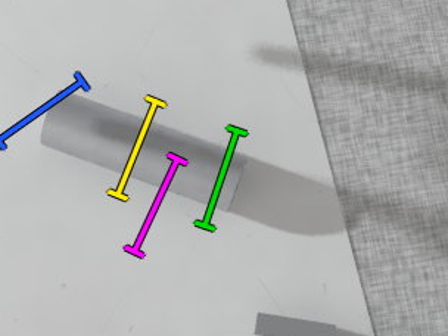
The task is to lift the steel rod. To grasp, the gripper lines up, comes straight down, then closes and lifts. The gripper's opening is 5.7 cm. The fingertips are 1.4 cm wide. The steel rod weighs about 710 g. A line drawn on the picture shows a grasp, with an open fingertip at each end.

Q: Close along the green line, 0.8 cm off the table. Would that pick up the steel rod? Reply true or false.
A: false
